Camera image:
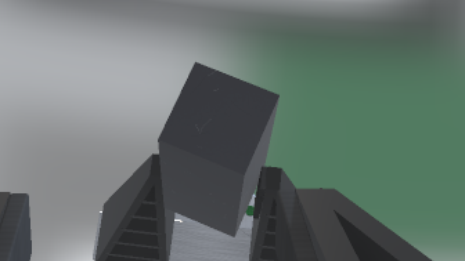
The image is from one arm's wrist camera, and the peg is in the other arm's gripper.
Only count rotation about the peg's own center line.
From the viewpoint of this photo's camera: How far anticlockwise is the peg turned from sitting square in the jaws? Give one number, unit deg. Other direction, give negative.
-17
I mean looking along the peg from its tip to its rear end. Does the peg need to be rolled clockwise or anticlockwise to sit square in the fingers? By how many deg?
anticlockwise, 17 degrees
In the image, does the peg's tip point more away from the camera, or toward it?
toward
